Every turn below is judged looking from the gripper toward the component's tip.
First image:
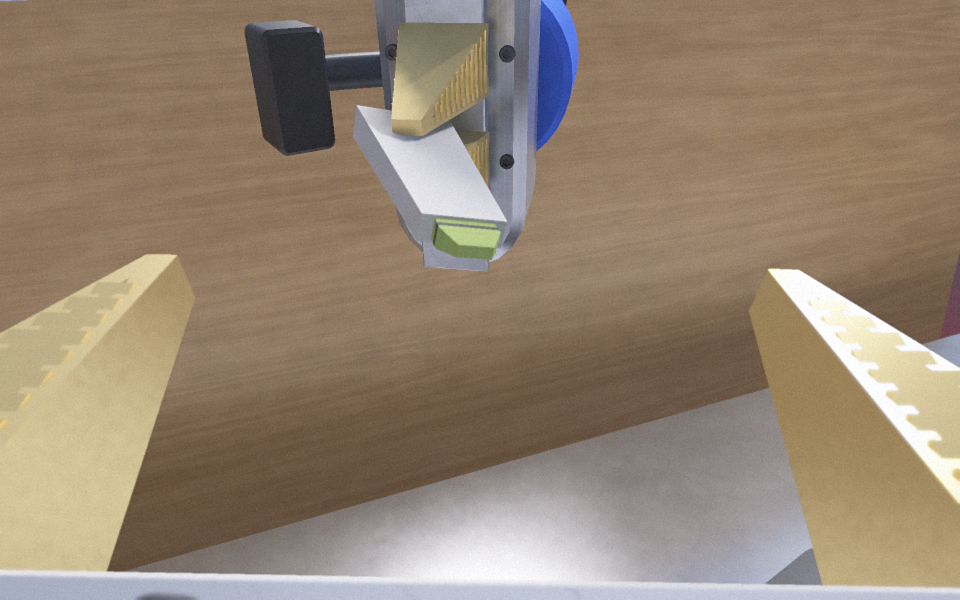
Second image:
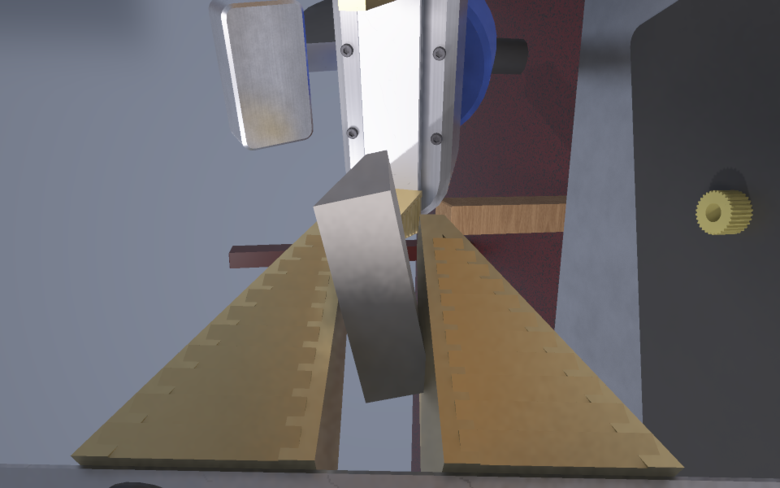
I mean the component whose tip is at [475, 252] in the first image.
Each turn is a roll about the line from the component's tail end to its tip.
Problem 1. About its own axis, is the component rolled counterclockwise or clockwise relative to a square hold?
counterclockwise
